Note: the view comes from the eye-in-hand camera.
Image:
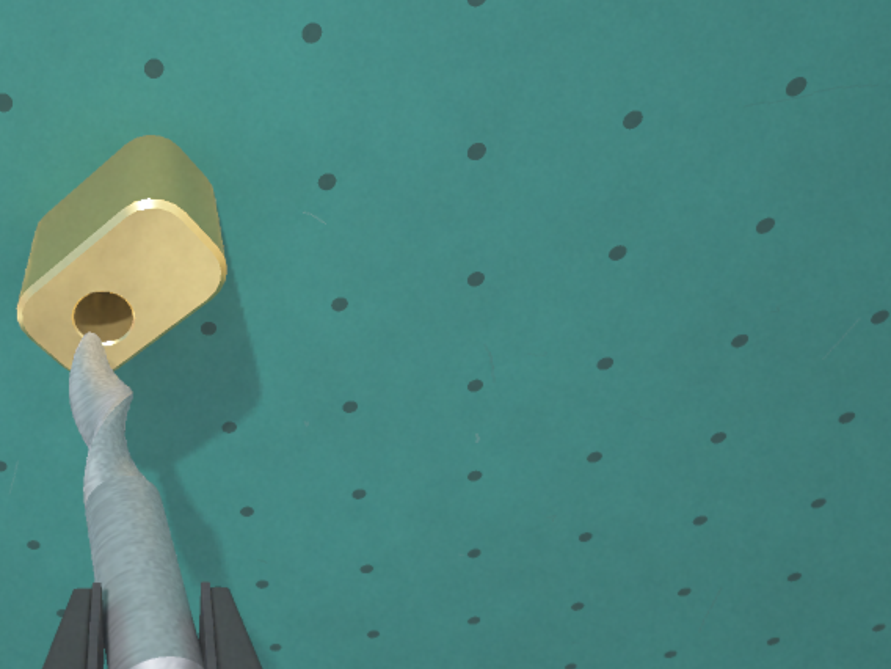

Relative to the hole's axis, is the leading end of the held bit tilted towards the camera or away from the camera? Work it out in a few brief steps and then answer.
If it were straight, the held bit would be seen about 35° from end-on
It's seen about 31° from end-on
Its back end leans 35 - 31 = 4° towards the camera, so its leading end points away from the camera
Answer: away

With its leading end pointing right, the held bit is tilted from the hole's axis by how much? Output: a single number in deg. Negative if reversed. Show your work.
Leading end at (93, 357)
50 mm back along its center line: (124, 510)
If it were straight, that would be at (78, 527)
The difference has a component of 44.3 px right
At about 6.02 px/mm, that's 44.3 / 6.02 = 7.4 mm
Its back end leans asin(7.4 / 50) = 9° that way, so its leading end points left
Answer: -9

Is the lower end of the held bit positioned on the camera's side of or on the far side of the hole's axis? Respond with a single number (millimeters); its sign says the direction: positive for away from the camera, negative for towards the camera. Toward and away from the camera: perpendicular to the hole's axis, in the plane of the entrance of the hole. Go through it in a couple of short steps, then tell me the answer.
Leading end at (93, 357), hole at (103, 318)
Gap along the axis ≈ 7.3 mm
Pushed straight in, it lands at (95, 338)
Its miss has a component of 20.9 px away from the camera
Scale that way ≈ 3.8 px/mm
Offset = 20.9 / 3.8 = 5.5 mm
Answer: +5.5

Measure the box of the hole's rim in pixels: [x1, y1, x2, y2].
[73, 292, 132, 343]

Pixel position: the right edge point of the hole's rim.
(132, 321)

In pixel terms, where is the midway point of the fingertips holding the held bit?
(151, 612)
